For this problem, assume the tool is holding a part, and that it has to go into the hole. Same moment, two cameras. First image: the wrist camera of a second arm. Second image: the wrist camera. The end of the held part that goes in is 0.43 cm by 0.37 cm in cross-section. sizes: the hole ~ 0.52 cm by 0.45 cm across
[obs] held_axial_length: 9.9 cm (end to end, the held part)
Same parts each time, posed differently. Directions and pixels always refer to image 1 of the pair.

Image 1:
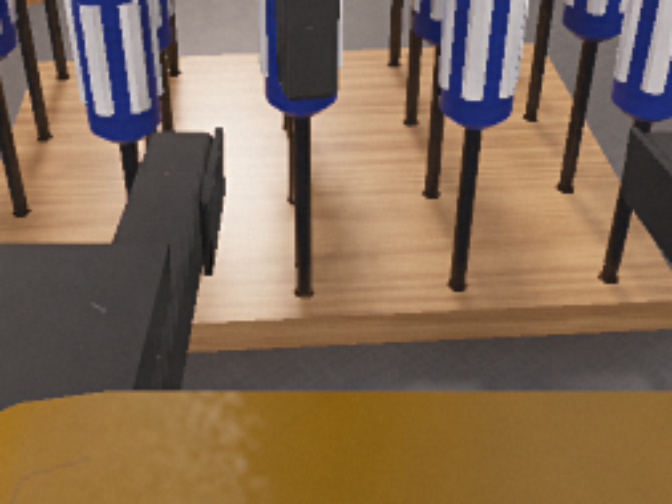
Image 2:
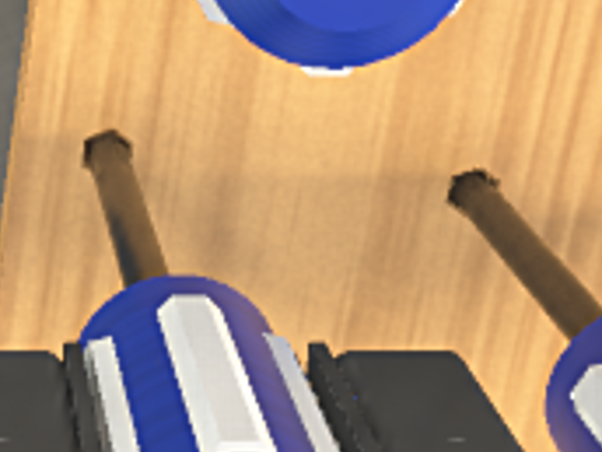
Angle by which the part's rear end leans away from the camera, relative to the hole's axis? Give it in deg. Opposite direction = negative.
0
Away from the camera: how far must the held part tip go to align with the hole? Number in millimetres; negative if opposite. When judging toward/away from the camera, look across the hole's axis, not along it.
0
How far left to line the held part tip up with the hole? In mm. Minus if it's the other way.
0
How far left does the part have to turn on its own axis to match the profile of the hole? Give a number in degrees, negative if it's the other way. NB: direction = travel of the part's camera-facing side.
0
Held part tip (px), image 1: (304, 291)
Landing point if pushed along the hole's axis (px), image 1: (304, 291)

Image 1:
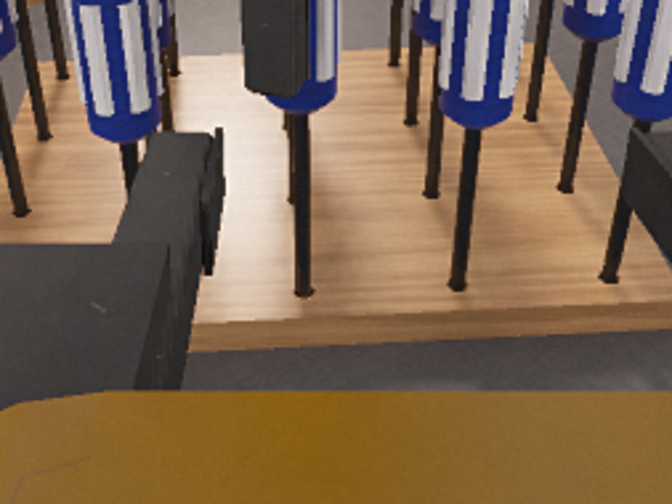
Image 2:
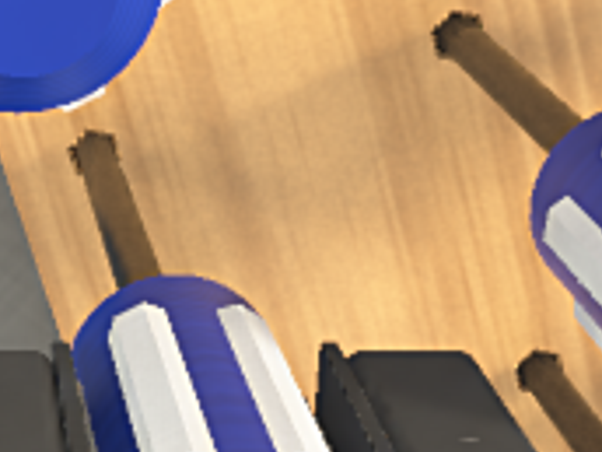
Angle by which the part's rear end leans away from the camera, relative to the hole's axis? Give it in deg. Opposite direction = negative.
1
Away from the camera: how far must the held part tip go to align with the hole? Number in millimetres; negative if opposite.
0
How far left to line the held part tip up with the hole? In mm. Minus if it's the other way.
0
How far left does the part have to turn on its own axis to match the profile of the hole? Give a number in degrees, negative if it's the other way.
3
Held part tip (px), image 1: (303, 290)
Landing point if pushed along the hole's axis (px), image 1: (303, 291)
